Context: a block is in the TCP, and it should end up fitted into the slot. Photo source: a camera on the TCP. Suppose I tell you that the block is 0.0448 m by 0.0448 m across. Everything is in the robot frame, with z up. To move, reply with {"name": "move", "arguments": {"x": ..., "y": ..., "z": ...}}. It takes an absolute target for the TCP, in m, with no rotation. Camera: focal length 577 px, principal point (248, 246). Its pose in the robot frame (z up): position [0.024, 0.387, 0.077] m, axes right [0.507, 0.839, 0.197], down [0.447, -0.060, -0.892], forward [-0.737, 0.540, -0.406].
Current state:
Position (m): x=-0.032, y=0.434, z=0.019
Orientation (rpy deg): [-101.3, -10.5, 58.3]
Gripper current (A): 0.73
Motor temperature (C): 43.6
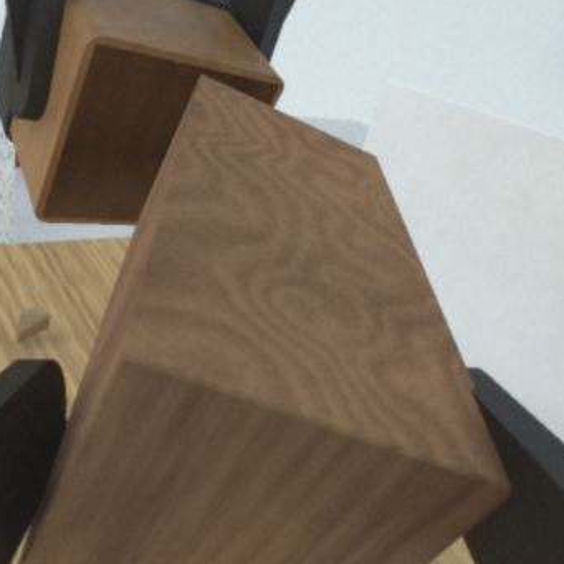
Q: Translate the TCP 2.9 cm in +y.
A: {"name": "move", "arguments": {"x": -0.032, "y": 0.463, "z": 0.019}}

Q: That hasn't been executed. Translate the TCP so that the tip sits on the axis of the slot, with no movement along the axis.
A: {"name": "move", "arguments": {"x": -0.031, "y": 0.414, "z": 0.021}}
